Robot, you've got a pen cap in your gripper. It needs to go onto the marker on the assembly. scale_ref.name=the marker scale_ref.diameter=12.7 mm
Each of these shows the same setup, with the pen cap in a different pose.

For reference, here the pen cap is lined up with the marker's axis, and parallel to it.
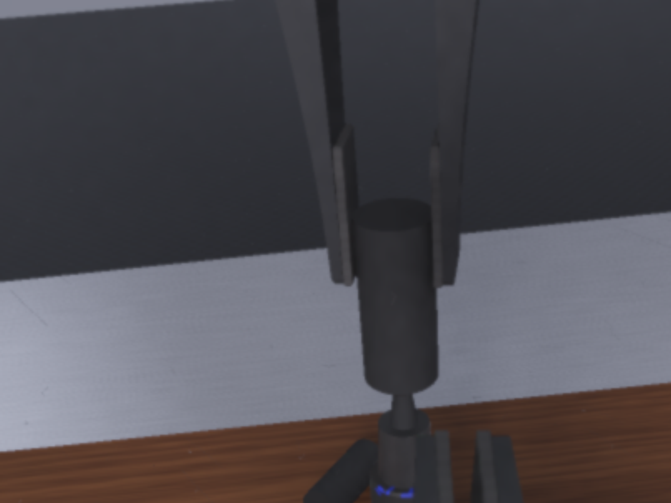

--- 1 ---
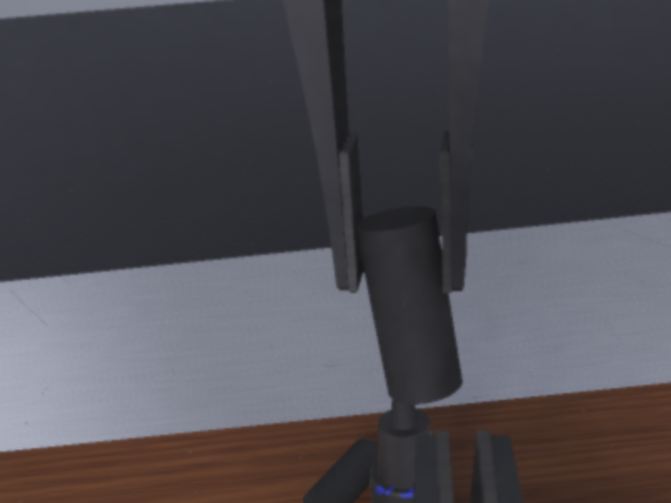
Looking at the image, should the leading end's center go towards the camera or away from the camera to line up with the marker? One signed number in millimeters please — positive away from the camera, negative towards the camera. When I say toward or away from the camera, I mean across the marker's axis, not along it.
4
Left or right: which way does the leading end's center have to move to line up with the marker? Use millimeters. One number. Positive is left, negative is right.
5
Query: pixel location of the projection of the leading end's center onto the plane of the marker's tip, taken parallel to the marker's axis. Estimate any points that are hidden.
(425, 395)
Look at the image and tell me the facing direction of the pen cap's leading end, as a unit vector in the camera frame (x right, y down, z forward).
[0.18, 0.89, 0.42]
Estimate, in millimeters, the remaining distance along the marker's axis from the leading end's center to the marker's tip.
2 mm

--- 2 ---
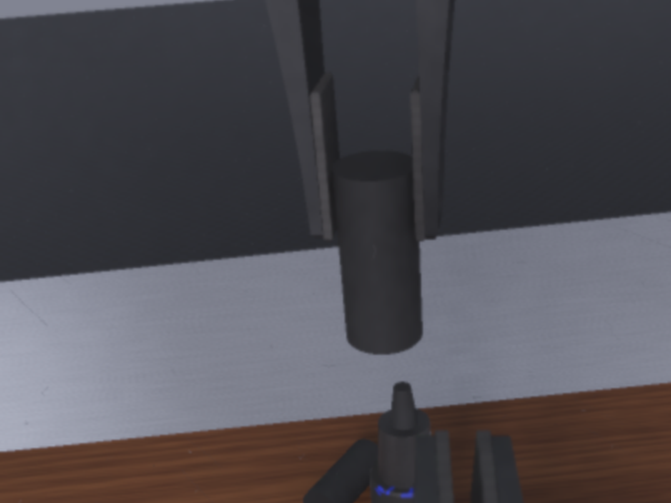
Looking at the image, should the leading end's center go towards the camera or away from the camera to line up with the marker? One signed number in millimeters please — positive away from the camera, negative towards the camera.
-1
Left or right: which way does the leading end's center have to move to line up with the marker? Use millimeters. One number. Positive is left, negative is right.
-3
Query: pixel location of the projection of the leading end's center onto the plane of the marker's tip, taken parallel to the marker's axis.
(387, 386)
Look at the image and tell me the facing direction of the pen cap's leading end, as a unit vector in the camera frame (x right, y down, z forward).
[0.05, 0.83, 0.56]
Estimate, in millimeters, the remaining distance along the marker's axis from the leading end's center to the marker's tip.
13 mm

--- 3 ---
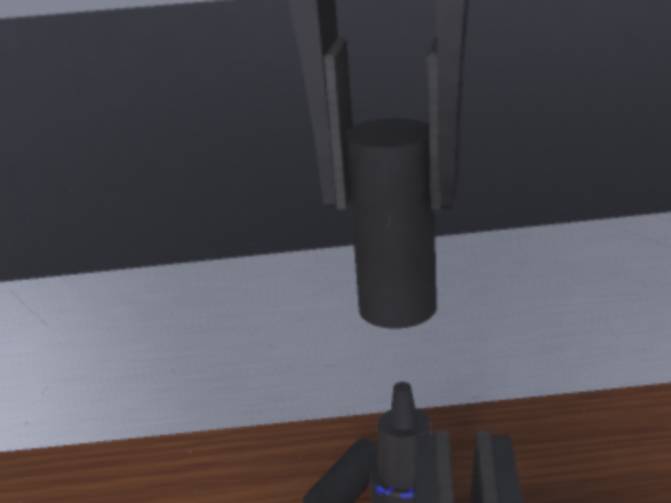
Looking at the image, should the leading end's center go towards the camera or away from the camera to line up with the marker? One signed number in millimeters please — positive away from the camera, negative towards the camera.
0
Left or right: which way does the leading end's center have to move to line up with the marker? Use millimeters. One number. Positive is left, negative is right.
0
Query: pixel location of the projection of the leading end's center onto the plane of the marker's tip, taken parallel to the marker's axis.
(401, 387)
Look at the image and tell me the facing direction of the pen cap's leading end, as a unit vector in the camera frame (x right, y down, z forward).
[0.05, 0.83, 0.56]
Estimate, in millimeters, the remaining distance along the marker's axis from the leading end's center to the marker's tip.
19 mm
